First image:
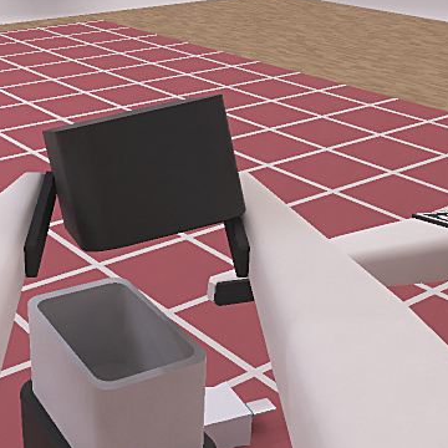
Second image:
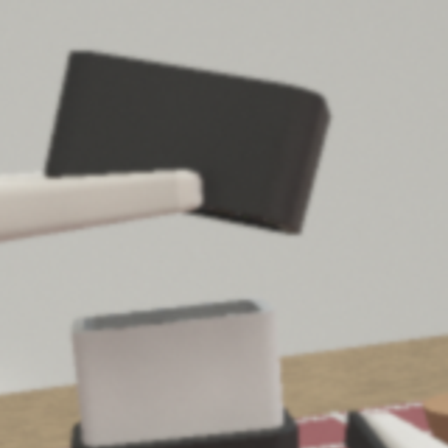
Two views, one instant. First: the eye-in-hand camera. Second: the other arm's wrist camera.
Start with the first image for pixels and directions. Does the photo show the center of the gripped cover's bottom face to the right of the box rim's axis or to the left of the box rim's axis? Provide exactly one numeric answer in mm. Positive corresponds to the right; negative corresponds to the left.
+6.7
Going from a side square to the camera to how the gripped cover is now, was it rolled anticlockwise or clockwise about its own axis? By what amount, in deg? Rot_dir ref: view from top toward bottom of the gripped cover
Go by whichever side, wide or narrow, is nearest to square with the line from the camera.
anticlockwise, 9°
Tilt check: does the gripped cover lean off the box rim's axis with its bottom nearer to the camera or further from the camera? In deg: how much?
nearer, 15°
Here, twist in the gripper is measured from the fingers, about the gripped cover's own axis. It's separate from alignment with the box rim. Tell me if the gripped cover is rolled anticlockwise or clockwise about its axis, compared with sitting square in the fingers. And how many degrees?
anticlockwise, 11°
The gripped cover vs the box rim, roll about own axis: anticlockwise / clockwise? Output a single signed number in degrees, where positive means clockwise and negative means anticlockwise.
+16
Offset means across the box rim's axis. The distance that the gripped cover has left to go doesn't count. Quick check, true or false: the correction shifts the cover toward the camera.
True
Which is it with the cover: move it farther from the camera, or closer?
Move it closer to the camera, 5.6 mm.
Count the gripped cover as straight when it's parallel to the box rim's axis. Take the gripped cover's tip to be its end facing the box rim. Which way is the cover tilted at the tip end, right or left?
Right
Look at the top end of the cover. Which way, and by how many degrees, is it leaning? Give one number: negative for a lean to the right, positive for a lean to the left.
+12°
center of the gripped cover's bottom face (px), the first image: [147, 220]
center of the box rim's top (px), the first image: [112, 326]
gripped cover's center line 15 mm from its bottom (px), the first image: [130, 141]
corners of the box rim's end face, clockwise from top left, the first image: [22, 299], [121, 274], [213, 358], [99, 394]
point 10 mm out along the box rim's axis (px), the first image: [111, 279]
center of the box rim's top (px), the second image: [169, 314]
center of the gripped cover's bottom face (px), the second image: [173, 206]
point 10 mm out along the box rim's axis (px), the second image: [164, 259]
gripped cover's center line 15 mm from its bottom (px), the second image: [194, 117]
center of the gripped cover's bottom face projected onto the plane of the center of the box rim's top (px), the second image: [183, 319]
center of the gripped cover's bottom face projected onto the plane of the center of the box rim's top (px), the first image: [147, 311]
